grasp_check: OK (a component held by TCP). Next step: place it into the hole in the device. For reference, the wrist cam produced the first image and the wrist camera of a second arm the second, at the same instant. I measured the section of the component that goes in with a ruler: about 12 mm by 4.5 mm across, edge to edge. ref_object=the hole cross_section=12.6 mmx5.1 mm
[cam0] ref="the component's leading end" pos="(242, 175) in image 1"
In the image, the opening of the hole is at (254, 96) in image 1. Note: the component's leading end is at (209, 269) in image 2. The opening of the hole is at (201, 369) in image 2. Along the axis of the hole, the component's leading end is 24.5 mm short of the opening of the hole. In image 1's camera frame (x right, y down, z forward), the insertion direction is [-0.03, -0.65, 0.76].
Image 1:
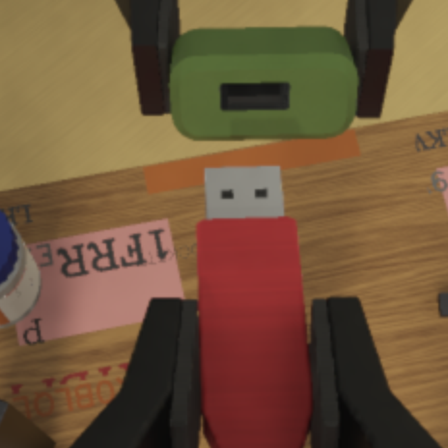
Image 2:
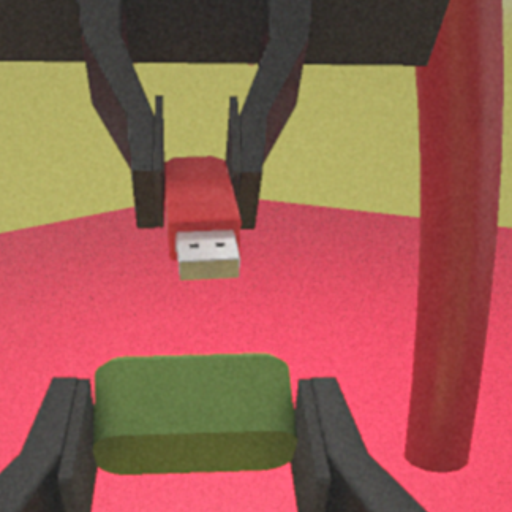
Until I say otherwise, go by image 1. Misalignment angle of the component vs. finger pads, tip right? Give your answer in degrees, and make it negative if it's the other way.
-3.0

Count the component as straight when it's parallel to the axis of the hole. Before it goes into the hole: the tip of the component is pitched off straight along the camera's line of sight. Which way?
Toward the lens

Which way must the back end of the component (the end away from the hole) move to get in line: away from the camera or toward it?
Toward it

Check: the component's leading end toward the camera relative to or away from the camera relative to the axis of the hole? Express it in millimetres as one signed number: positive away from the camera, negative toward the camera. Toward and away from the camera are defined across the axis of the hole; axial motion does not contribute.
+2.6

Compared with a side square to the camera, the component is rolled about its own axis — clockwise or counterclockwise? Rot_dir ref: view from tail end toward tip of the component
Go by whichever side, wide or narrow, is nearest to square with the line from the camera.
Clockwise

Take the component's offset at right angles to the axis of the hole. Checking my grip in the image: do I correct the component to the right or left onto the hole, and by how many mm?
Right, 3.1 mm

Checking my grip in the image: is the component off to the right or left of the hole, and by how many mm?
Left, 3.1 mm
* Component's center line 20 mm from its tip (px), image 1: (248, 278)
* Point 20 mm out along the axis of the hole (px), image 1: (259, 146)
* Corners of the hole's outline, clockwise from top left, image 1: (219, 83), (290, 81), (289, 109), (220, 111)
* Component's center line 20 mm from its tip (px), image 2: (201, 223)
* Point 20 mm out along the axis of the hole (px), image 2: (196, 279)
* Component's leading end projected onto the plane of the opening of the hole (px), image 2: (216, 377)
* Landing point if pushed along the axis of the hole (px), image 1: (238, 111)

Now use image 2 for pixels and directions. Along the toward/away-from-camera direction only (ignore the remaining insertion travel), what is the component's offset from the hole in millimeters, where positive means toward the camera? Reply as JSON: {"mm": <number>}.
{"mm": -3.0}
